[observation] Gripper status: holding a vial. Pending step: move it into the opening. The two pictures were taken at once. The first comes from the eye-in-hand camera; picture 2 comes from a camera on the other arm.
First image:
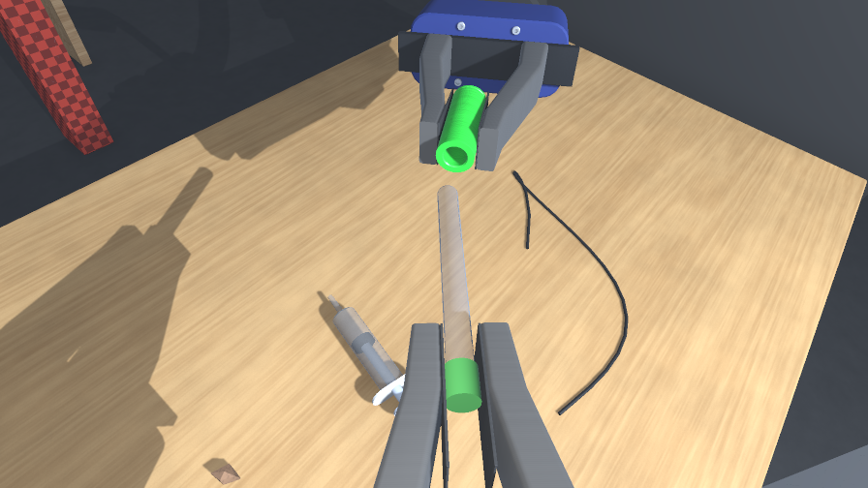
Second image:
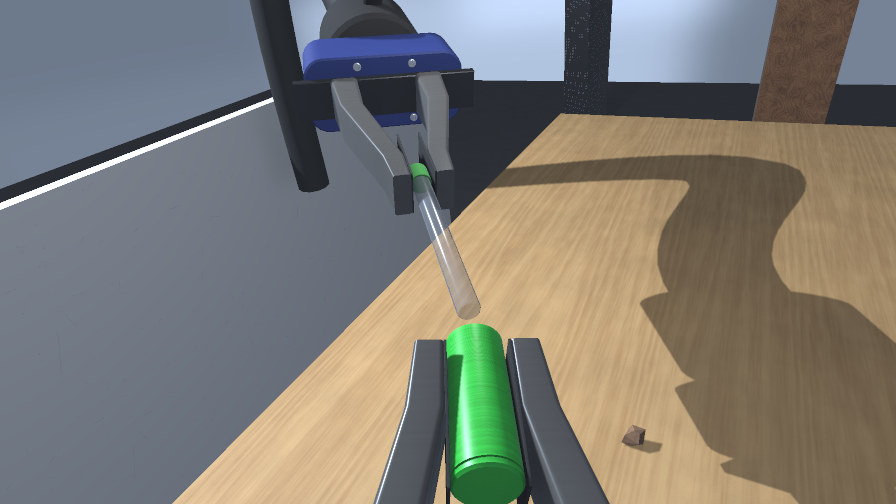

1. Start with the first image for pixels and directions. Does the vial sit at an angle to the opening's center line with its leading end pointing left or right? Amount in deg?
Left, 10.9°
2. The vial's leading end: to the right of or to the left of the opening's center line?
Right
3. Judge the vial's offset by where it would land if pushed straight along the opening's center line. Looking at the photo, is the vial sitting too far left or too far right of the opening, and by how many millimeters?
Too far right, 1 mm
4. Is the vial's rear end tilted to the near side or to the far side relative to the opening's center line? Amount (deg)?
Near side, 8.1°
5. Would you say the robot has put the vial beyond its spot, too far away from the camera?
Yes
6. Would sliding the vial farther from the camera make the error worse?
Yes
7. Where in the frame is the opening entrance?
[454, 157]
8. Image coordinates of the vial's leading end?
[447, 192]
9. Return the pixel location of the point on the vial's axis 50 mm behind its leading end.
[453, 279]
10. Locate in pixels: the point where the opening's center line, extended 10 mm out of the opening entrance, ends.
[451, 171]
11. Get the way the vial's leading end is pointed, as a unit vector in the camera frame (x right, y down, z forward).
[-0.02, -0.67, 0.74]
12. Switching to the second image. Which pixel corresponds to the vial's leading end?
[469, 311]
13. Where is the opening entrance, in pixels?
[474, 345]
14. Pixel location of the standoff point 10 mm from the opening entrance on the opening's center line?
[471, 323]
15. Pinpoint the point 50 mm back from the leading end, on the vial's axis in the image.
[437, 227]
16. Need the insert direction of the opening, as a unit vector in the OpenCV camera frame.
[0.02, 0.54, -0.84]
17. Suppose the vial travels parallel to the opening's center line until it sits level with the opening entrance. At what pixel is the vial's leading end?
[473, 353]
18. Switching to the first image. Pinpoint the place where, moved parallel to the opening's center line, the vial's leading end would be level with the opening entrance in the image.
[454, 163]
